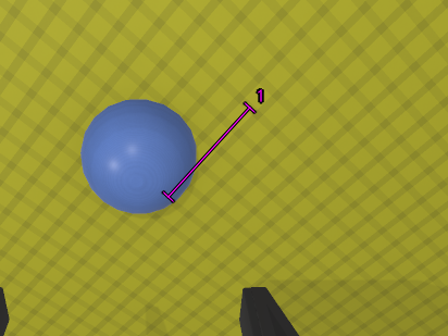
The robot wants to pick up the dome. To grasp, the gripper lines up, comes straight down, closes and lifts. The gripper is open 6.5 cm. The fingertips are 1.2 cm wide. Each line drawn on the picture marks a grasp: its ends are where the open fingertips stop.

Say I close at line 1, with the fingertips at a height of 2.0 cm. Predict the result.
A finger hits the dome on the way in.
